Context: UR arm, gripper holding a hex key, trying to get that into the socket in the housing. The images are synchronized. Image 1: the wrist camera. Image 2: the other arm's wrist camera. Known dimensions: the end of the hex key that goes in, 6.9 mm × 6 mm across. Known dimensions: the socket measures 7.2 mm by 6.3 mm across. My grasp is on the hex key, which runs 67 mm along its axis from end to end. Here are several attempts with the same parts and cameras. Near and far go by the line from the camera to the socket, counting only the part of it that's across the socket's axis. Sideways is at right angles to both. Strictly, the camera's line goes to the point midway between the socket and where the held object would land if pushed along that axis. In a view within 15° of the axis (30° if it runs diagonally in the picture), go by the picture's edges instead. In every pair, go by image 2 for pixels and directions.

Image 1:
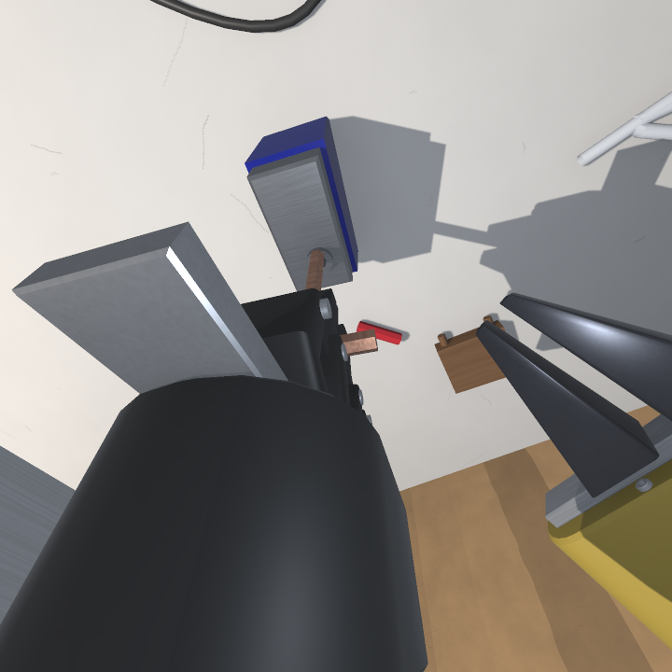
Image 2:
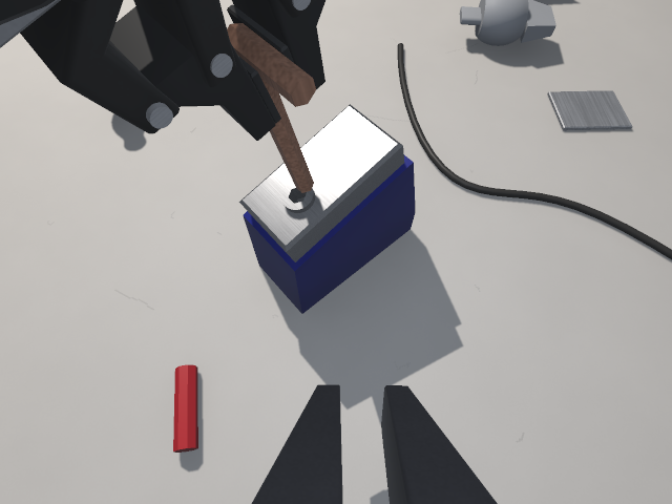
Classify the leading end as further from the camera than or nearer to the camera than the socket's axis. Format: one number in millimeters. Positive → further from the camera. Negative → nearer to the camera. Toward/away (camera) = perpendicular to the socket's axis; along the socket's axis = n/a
1.0
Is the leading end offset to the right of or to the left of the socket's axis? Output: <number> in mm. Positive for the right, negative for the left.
4.2
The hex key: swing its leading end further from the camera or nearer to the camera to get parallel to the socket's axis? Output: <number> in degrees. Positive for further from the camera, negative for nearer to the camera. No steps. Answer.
1
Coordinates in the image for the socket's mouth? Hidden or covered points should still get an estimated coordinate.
(297, 194)

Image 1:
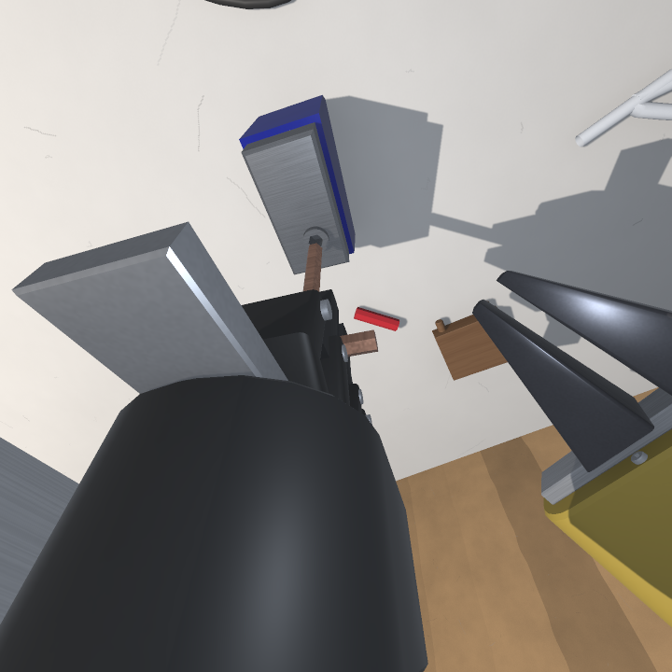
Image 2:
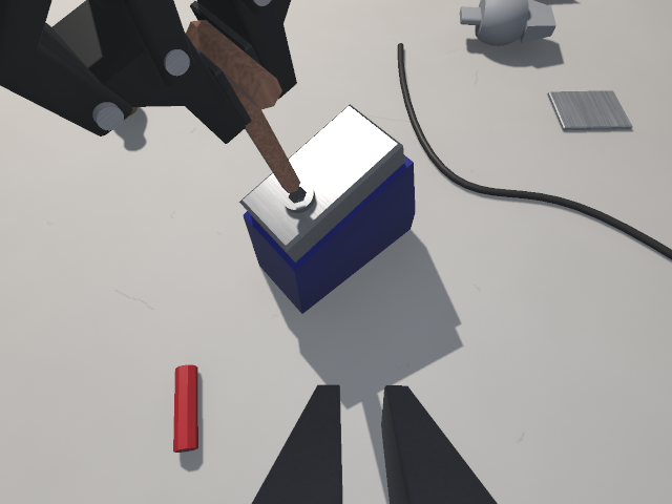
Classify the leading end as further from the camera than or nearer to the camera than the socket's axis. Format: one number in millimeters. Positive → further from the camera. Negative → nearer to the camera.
0.0
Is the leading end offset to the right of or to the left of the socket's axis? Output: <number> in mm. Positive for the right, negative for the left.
0.0
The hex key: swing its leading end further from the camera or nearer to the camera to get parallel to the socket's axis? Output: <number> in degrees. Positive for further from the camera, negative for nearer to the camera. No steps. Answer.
0
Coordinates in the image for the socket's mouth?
(297, 194)

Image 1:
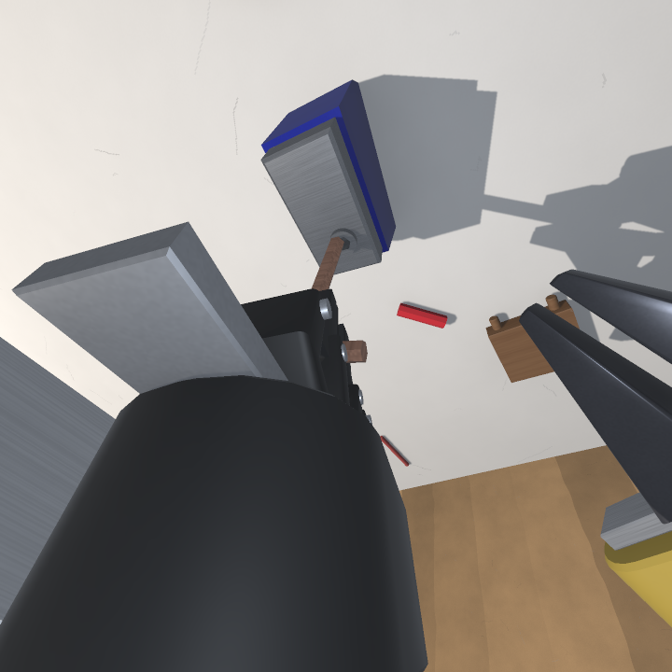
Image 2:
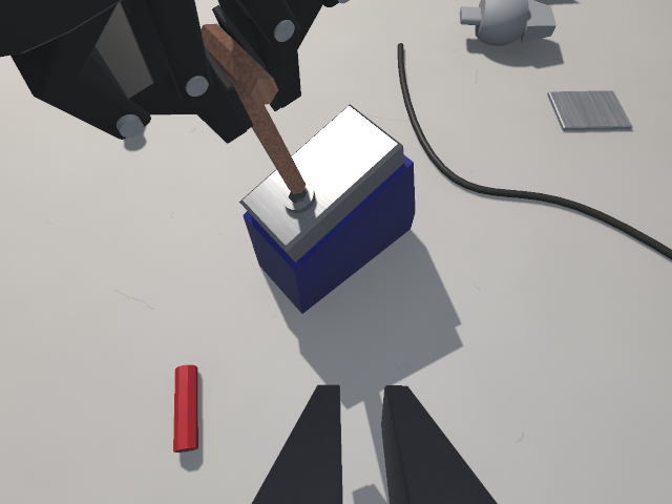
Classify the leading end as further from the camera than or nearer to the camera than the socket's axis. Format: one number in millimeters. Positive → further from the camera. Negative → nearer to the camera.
2.2
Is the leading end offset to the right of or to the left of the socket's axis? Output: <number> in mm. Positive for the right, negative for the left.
1.5
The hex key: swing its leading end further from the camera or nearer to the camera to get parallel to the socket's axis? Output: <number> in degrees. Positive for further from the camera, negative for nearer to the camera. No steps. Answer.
4
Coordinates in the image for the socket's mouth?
(297, 194)

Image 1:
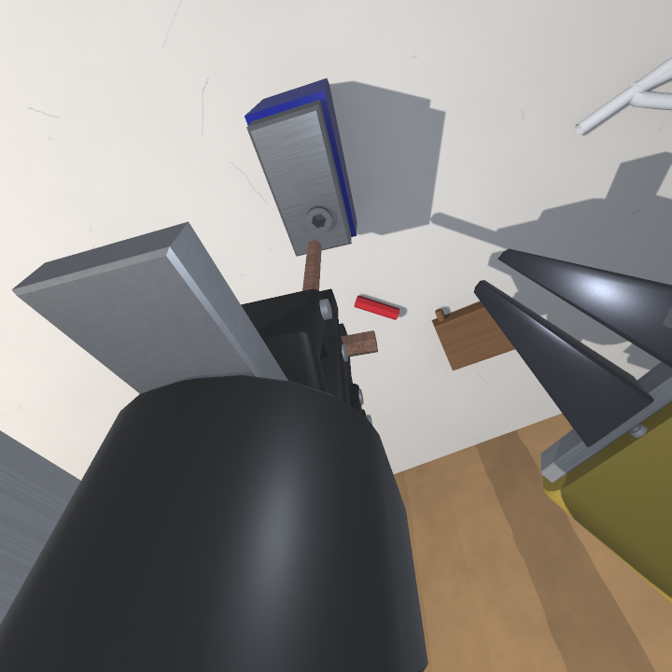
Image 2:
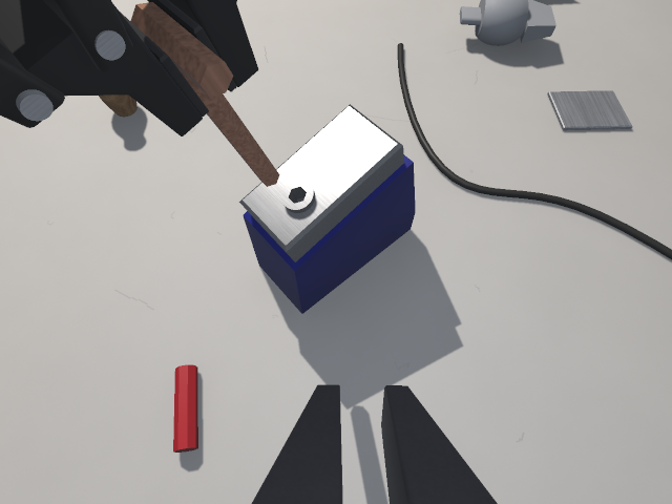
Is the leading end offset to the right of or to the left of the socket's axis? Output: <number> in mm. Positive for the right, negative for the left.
-4.9
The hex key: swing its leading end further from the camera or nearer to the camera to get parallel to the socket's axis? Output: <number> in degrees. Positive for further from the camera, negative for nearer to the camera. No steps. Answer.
0
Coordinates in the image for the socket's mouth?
(297, 194)
